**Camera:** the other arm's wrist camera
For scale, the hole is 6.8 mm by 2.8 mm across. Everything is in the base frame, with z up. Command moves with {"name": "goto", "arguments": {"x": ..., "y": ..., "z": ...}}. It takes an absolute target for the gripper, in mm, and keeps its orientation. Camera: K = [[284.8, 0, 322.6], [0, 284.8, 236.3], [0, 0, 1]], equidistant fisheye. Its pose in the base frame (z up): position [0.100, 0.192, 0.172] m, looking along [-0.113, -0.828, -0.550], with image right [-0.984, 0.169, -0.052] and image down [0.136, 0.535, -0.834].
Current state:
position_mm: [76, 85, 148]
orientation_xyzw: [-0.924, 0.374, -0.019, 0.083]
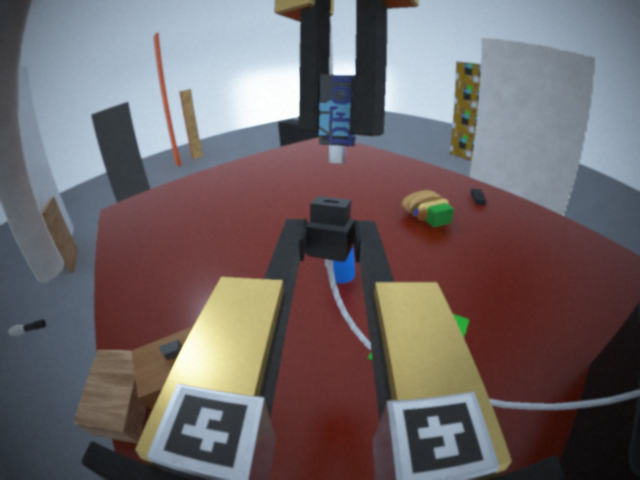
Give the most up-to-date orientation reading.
[-0.924, 0.374, -0.019, 0.083]
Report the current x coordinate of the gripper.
76
